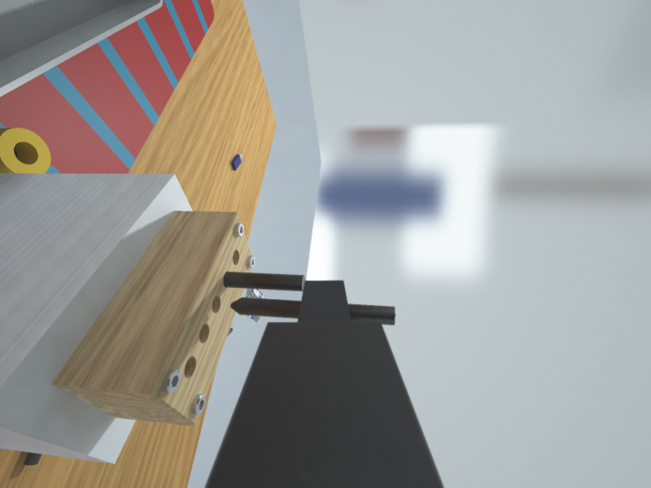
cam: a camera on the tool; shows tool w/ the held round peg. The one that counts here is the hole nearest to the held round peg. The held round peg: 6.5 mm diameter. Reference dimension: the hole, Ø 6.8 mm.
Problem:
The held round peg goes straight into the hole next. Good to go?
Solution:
Yes. It's lined up and straight, so push it straight in.

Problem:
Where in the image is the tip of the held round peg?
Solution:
(231, 305)

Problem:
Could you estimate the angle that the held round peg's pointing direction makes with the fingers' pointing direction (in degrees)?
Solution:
82.3°

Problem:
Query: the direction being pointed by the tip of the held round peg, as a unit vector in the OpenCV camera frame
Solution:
[-0.99, -0.03, 0.13]

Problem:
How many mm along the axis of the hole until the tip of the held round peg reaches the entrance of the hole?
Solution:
6.1 mm

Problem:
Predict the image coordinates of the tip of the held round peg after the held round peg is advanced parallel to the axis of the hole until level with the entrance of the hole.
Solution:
(216, 304)

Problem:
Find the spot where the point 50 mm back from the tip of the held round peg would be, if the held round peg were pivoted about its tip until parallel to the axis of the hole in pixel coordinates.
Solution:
(364, 313)
